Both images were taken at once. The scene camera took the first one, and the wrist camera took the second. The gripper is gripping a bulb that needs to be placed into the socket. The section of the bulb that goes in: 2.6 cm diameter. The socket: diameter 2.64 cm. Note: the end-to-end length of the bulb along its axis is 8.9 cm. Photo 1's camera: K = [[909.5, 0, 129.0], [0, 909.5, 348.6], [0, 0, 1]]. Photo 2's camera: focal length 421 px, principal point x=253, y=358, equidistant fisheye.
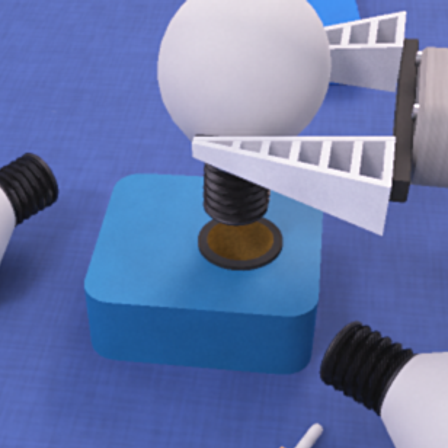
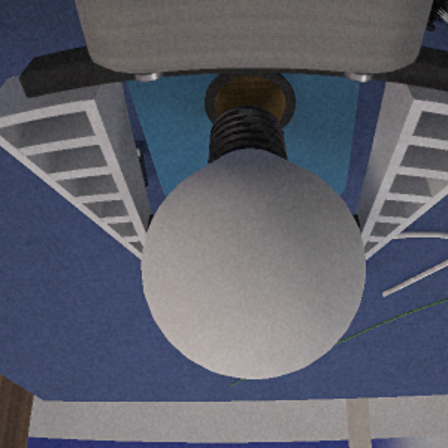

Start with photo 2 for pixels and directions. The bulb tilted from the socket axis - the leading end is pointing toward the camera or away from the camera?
Away

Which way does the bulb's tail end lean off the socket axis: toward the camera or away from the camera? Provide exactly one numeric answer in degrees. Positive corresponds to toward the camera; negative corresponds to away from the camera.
+2

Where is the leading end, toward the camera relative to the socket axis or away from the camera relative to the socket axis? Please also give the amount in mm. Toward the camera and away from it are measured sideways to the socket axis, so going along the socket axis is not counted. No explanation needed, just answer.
Away, 2.3 mm

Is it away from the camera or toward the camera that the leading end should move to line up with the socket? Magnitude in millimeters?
Toward, 2.3 mm

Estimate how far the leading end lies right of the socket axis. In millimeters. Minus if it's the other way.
-1.2

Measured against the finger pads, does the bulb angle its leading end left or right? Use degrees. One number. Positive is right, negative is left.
-2

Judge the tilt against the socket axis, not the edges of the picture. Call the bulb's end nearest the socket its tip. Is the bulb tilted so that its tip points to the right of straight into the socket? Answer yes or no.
no

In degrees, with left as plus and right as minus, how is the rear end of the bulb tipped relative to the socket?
-2°
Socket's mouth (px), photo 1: x=240, y=238
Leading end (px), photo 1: x=235, y=205
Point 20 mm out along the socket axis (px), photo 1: x=241, y=198
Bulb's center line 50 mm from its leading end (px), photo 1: x=242, y=93
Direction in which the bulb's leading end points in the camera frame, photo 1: [0.05, 0.66, 0.75]
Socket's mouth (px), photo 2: x=250, y=105
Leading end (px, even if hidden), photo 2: x=246, y=133
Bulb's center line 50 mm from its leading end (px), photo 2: x=252, y=239
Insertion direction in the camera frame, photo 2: [0.00, -0.93, 0.38]
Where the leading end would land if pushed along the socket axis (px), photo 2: x=246, y=110
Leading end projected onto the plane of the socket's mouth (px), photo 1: x=234, y=236

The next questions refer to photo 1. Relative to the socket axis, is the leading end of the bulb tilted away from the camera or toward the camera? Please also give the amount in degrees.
Away, 3°

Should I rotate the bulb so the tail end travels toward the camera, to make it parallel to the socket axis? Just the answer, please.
No
